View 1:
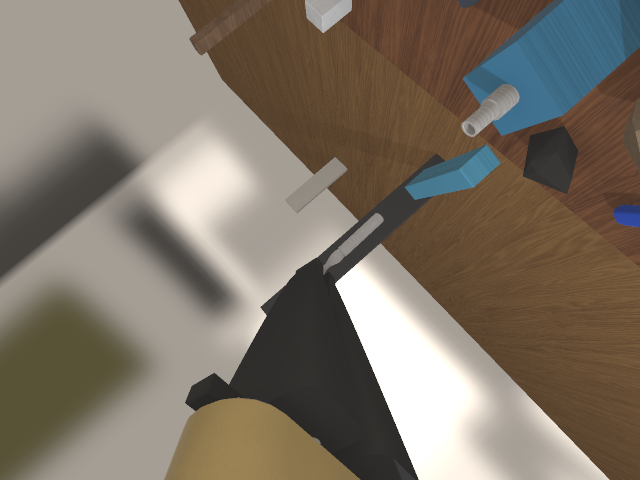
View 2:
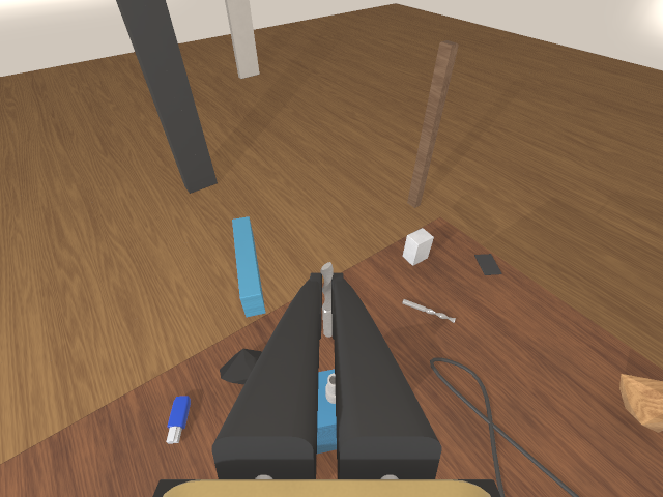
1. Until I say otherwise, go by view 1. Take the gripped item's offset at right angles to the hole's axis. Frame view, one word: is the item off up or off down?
down

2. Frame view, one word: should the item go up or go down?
up

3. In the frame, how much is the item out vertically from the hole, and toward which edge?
4.6 mm, toward the bottom edge
